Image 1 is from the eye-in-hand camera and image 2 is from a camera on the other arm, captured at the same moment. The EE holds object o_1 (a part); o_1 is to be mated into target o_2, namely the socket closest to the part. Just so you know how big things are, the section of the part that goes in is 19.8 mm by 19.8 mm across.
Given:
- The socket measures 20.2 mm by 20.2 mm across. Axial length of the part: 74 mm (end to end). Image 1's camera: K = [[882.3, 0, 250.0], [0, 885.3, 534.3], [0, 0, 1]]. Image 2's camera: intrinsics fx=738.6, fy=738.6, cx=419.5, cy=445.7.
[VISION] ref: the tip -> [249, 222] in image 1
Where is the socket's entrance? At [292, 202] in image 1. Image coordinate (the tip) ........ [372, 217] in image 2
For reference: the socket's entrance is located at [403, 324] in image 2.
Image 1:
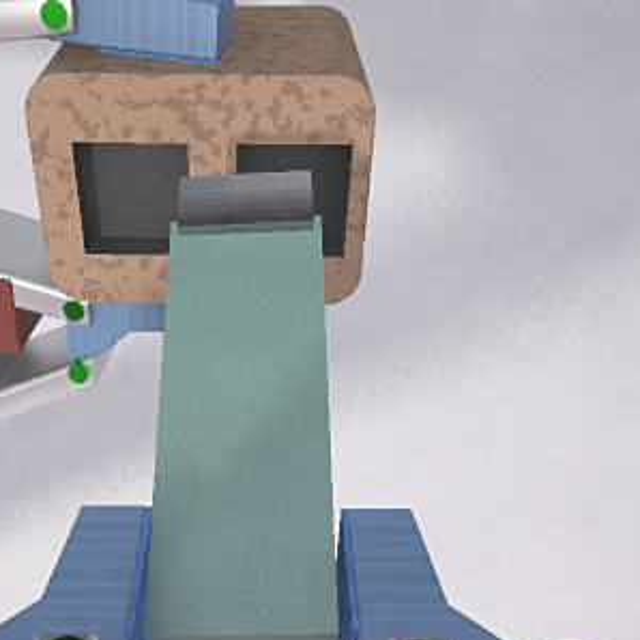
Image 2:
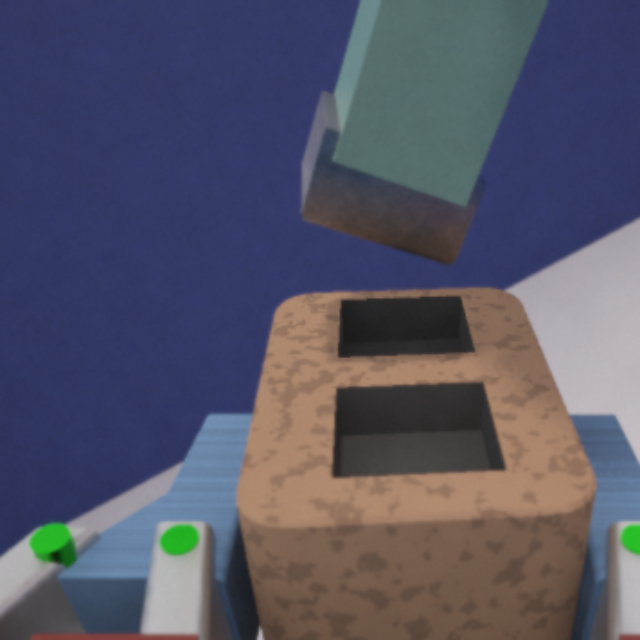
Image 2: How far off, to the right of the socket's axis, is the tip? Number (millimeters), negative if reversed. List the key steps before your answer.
Tip at [372, 217], socket at [403, 324]
Gap along the axis ≈ 19.5 mm
Pushed straight in, it lands at [378, 347]
Its miss has a component of 26.2 px left
Scale that way ≈ 6.54 px/mm
Offset = 26.2 / 6.54 = 4.0 mm
Answer: -4.0
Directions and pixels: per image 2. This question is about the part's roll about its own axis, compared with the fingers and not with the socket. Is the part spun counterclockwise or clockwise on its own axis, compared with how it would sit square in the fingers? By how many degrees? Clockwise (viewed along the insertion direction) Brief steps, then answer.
Across its tip, its midline runs from [303, 195] to [437, 238]
Square in the fingers, that would run from [303, 193] to [437, 240]
So it's rolled about 4° counterclockwise
Answer: 4° counterclockwise
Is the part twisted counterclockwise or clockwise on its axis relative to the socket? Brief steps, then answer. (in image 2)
Across its tip, its midline runs from [303, 195] to [437, 238]
Matched to the socket, that would run from [303, 193] to [437, 240]
So it's rolled about 4° counterclockwise
Answer: counterclockwise
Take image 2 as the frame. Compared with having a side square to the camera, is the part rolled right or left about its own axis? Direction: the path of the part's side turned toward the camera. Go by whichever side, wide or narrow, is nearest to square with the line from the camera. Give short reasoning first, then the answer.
Across its tip, its midline runs from [303, 195] to [437, 238]
Square to the camera, that would run from [304, 191] to [438, 242]
So it's rolled about 10° right
Answer: right
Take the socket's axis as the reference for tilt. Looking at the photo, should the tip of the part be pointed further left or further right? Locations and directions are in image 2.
It should be pointed further right.
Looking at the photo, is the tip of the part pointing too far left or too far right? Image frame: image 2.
It's pointing too far left.
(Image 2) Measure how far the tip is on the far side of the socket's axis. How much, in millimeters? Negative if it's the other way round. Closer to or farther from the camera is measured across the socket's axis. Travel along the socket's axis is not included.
-7.6
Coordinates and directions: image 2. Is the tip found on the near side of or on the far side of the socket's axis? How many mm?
7.6 mm to the near side
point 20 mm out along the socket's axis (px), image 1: [295, 249]
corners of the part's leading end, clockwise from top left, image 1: [183, 176], [307, 170], [308, 263], [198, 267]
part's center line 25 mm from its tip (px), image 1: [248, 344]
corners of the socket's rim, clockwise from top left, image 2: [340, 299], [460, 295], [475, 352], [337, 357]
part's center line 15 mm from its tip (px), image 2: [410, 102]
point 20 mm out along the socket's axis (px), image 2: [400, 195]
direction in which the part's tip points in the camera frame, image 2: [-0.35, 0.78, 0.52]
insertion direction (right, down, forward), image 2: [0.01, 0.81, 0.58]
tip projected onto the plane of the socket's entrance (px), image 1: [251, 178]
